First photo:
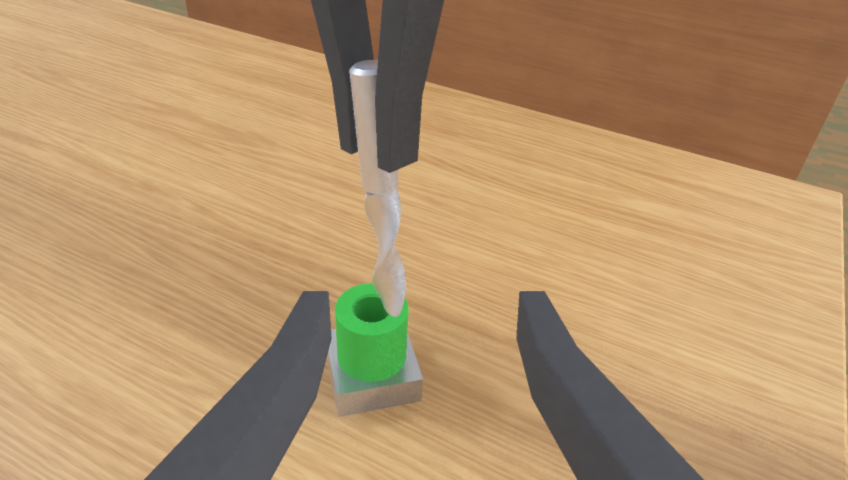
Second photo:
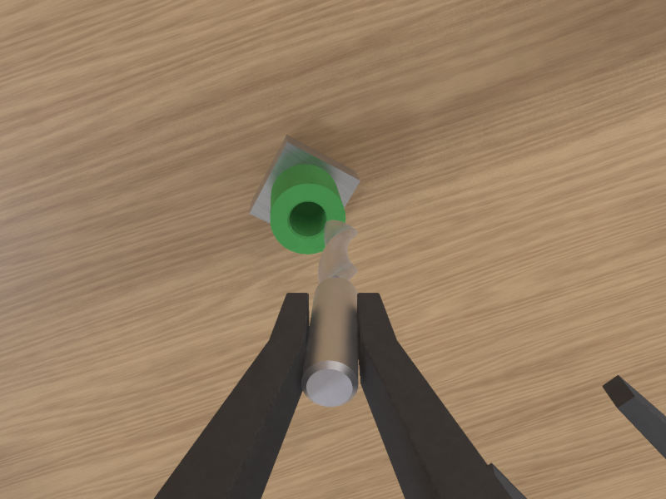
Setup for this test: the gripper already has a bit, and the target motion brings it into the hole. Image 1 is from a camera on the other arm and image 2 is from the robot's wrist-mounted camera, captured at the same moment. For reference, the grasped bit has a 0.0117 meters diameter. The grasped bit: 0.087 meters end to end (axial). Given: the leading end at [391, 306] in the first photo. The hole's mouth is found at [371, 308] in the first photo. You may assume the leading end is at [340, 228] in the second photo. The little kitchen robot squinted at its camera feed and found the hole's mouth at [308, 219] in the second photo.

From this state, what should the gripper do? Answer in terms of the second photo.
Swing the bit's rear end 8° to the right, pivoting on its leading end. Shift the bit 10.7 mm to the left and 2.4 mm toward the viewer. Then push it straight in.
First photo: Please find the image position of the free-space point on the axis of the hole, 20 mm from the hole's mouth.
[371, 267]
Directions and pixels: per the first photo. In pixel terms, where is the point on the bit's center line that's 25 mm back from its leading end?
[386, 248]
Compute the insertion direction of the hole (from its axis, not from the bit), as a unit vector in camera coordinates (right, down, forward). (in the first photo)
[-0.05, 0.78, 0.62]
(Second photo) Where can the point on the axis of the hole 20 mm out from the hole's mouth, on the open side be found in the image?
[311, 241]
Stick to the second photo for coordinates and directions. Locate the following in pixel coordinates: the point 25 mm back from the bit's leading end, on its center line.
[338, 258]
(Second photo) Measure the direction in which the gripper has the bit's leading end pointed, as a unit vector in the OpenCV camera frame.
[0.04, -0.41, 0.91]
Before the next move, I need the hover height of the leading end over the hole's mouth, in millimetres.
8.9
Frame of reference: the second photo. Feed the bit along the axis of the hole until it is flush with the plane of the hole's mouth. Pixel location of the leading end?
[338, 219]
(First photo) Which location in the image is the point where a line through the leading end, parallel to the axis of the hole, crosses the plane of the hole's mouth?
[391, 324]
